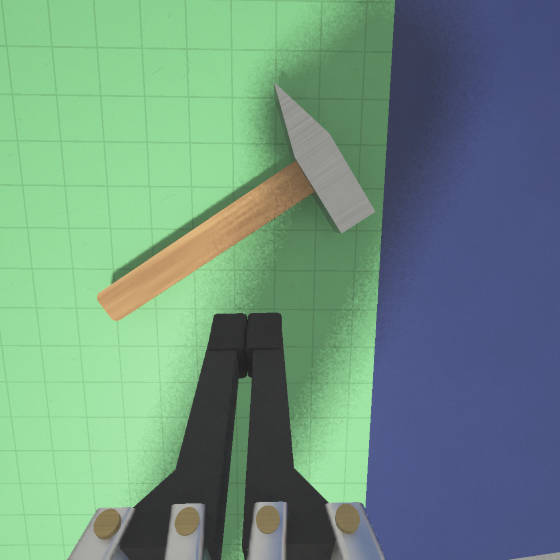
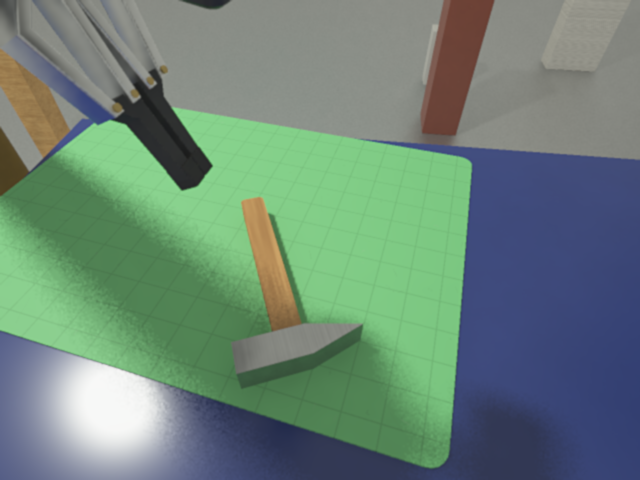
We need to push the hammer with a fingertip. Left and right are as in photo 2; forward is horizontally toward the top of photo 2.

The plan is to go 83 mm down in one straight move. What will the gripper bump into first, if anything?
Nothing
